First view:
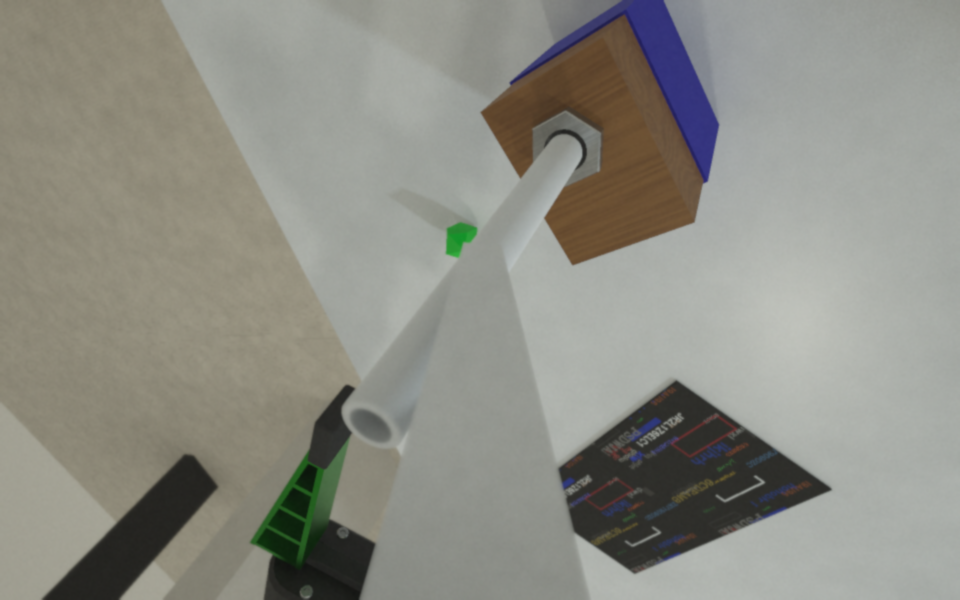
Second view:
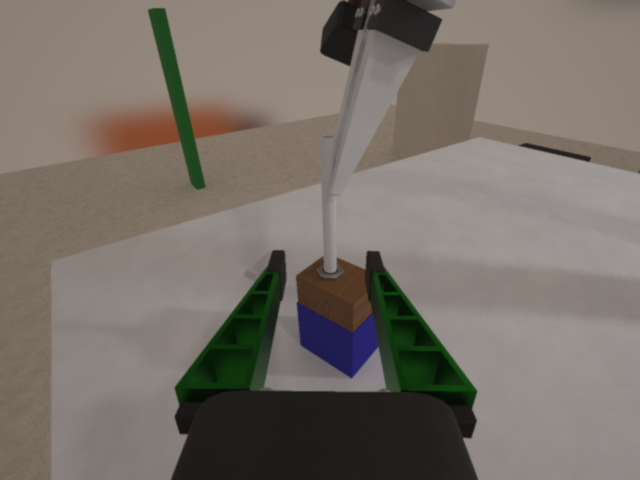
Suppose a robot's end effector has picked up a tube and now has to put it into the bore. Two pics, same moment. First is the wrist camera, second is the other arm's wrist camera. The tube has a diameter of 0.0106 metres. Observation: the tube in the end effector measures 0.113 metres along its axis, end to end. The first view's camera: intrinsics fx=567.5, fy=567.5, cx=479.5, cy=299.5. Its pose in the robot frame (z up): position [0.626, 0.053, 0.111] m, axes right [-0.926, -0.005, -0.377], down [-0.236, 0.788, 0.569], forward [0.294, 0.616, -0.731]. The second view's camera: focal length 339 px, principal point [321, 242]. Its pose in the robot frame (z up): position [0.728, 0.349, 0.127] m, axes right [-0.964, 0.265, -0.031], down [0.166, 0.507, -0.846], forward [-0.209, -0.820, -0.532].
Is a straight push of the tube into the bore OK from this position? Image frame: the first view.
Yes. It's lined up and straight, so slide it straight in.
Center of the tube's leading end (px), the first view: [564, 151]
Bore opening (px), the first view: [565, 150]
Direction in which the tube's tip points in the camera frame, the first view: [0.38, -0.57, 0.73]
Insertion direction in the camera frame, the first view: [0.38, -0.57, 0.73]
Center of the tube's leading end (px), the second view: [330, 269]
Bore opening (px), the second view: [330, 269]
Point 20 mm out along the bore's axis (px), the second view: [329, 250]
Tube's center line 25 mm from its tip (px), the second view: [329, 244]
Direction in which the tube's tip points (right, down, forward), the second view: [0.03, 0.85, 0.53]
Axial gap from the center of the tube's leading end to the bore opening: 0.6 mm
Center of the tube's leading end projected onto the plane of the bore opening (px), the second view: [330, 269]
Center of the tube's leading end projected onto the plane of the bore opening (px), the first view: [565, 150]
